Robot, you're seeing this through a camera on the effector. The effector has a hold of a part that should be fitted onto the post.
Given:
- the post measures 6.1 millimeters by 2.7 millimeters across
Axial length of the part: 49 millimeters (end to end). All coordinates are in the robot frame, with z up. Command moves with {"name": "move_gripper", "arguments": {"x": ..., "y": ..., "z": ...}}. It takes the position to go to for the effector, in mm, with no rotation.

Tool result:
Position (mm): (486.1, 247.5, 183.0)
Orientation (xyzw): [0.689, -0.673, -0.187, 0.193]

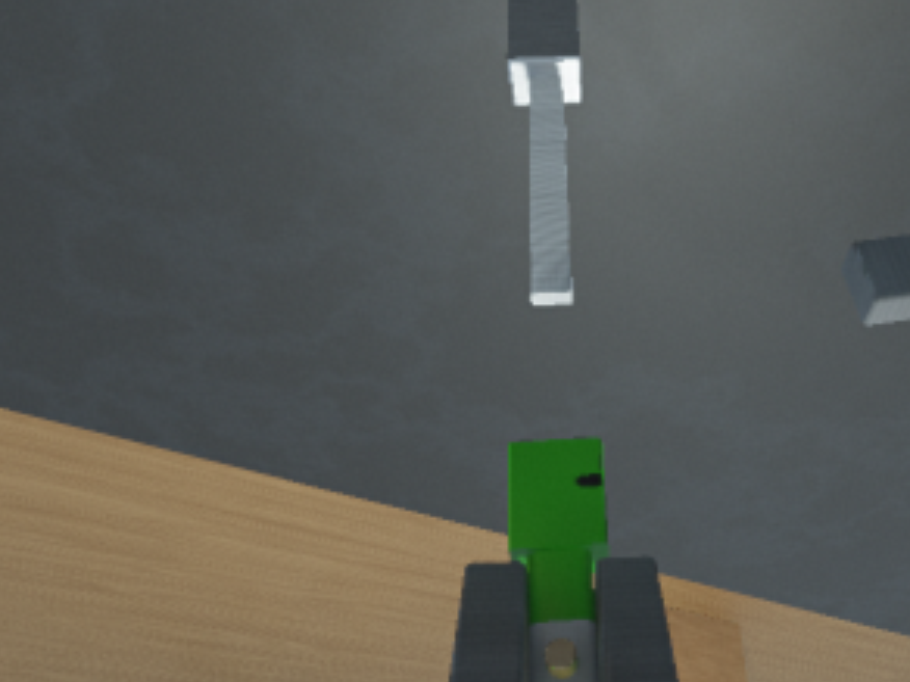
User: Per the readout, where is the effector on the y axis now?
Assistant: 247.5

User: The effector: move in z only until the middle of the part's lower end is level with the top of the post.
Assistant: {"name": "move_gripper", "arguments": {"x": 486.1, "y": 247.5, "z": 156.3}}

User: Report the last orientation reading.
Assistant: [0.689, -0.673, -0.187, 0.193]

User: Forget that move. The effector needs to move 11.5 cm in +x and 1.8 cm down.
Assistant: {"name": "move_gripper", "arguments": {"x": 601.1, "y": 247.5, "z": 165.0}}
